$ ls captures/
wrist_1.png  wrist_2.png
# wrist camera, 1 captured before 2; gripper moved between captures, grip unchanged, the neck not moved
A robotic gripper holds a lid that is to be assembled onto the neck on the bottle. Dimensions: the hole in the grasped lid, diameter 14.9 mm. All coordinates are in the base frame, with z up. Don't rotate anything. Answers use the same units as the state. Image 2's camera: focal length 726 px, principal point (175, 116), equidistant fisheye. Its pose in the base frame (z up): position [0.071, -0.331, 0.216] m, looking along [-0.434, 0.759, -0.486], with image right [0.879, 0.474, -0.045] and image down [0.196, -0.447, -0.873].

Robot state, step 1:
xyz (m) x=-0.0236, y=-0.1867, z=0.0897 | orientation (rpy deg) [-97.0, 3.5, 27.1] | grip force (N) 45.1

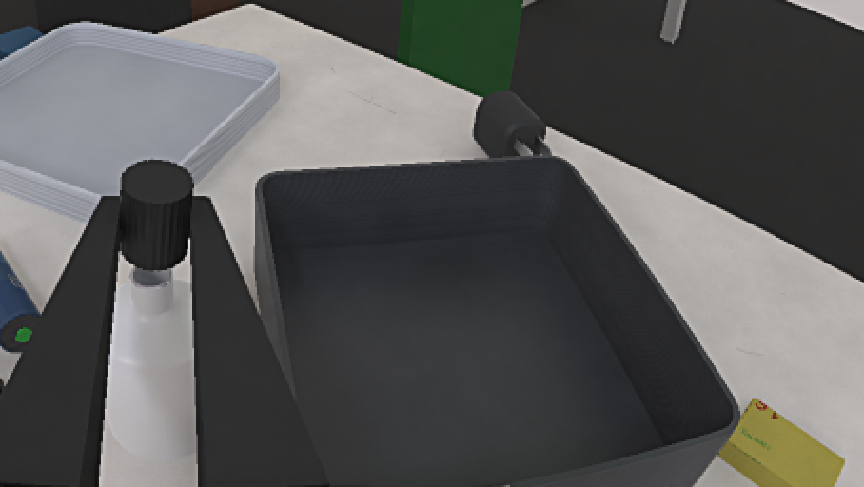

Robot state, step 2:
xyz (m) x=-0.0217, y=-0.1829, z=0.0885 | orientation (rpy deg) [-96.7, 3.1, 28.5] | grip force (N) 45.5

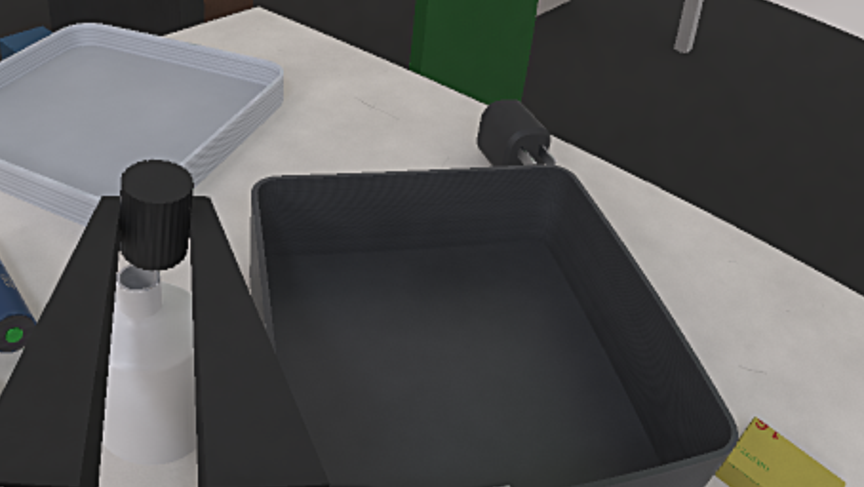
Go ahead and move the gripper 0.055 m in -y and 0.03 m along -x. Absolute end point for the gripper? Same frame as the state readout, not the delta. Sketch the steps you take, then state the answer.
Now at x=-0.0217, y=-0.1829, z=0.0885
Move by x=-0.0300, y=-0.0550, z=0.0000
x: -0.0217 - 0.0300 = -0.0517
y: -0.1829 - 0.0550 = -0.2379
z: 0.0885 + 0.0000 = 0.0885
Answer: x=-0.0517, y=-0.2379, z=0.0885
